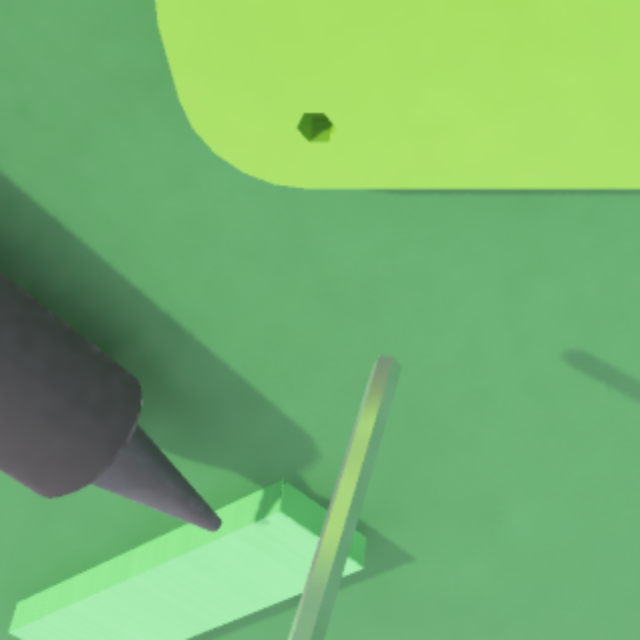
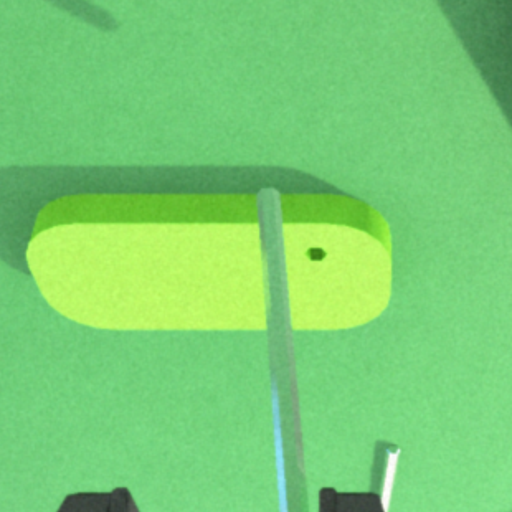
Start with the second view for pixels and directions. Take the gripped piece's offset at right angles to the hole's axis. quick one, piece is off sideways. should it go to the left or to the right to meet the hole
to the right
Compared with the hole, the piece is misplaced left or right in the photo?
Left
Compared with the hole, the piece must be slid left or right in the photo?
Right
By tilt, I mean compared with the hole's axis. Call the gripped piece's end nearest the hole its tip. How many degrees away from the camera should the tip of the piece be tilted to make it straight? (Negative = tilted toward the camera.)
4.7°
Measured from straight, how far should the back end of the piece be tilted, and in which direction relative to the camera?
4.7°, toward the camera
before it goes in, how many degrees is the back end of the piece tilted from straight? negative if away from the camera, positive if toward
-4.7°
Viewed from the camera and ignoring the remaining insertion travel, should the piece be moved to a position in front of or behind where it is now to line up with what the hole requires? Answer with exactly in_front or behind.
behind
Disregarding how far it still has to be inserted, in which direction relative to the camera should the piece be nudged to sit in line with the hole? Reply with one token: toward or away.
away
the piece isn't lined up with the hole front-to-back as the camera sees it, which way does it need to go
back, away from the camera
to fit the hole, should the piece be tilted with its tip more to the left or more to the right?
right
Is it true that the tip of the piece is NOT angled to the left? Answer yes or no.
no
